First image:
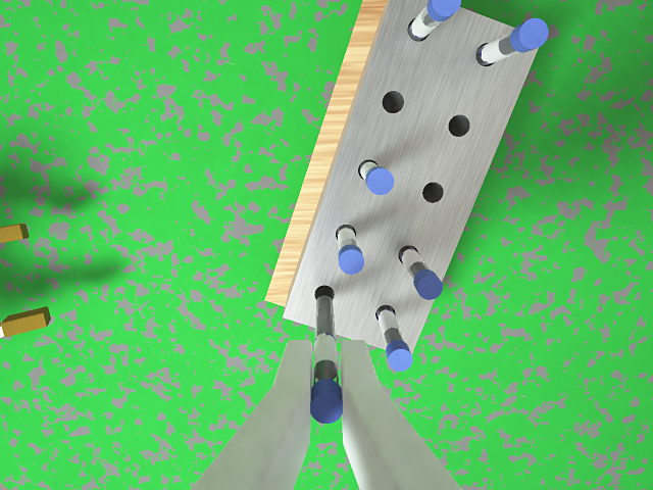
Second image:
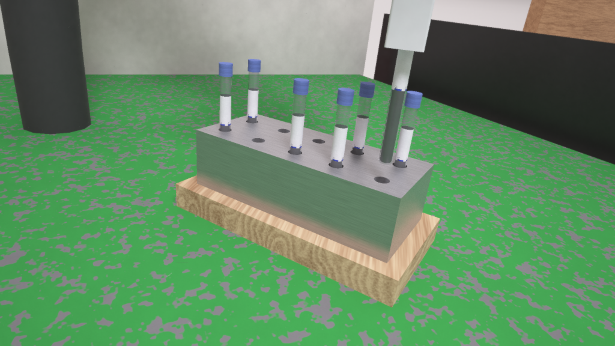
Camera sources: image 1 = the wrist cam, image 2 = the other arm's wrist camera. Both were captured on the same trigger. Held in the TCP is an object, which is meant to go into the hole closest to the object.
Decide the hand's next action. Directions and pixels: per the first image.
It's lined up and straight, so push it straight in.

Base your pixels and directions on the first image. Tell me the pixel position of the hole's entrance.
(324, 294)

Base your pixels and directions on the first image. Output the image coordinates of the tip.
(324, 303)

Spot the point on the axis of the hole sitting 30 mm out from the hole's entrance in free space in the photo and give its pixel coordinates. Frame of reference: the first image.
(324, 317)

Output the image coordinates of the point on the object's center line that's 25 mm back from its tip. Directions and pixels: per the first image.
(324, 323)

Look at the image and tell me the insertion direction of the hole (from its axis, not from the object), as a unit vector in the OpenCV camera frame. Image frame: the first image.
[0.00, -0.23, 0.97]

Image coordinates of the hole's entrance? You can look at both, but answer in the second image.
(381, 180)

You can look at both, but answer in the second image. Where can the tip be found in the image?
(385, 162)

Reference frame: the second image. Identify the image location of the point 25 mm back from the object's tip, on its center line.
(392, 122)

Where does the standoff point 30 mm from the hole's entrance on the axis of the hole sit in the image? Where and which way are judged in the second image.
(390, 133)

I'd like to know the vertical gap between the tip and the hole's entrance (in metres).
0.0118

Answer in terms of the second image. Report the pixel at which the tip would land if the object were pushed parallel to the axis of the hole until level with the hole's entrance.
(381, 180)

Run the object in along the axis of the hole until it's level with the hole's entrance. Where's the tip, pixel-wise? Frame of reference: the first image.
(324, 294)
